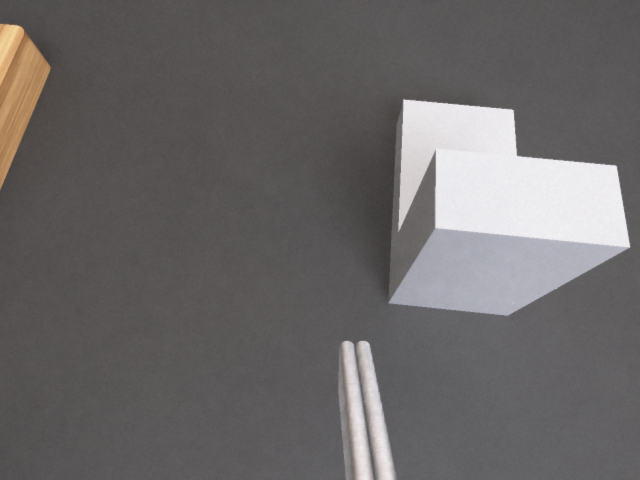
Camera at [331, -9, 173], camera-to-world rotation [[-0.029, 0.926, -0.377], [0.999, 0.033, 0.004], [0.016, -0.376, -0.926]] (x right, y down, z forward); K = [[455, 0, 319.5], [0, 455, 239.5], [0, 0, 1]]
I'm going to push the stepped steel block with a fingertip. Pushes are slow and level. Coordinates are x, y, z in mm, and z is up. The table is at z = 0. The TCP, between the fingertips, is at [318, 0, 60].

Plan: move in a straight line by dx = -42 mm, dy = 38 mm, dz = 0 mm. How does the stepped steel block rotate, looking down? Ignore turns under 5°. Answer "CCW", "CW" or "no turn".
no turn

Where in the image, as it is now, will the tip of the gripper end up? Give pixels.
[491, 212]
